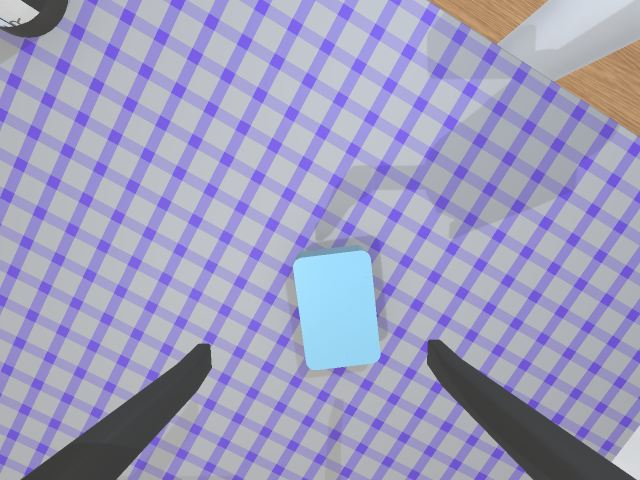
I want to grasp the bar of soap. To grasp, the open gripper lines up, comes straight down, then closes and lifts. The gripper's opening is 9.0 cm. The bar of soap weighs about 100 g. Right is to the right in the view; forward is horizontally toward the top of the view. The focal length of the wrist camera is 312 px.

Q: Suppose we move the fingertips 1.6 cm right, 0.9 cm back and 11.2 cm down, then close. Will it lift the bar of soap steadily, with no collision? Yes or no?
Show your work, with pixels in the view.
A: Open fingertips: [281, 294] and [397, 292]
Their height above the table: 1.1 cm
Way in: clear.
The fingers overlap it by 1.4 cm from their tips.
Width at the pads: 5.6 cm
Once gripped, the pads press on it about 5° from head-on.
Weight: about 100 g
Center of mass: [336, 305], 0.9 cm horizontally from the middle of where it's gripped
The pads can hold that.
Answer: Yes

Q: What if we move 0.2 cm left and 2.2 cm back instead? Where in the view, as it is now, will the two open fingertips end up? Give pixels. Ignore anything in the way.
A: [209, 404] and [421, 400]

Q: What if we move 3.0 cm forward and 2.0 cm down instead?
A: [222, 275] and [415, 271]

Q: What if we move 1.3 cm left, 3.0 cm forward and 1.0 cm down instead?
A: [184, 279] and [391, 276]

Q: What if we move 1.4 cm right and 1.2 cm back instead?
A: [246, 384] and [459, 380]
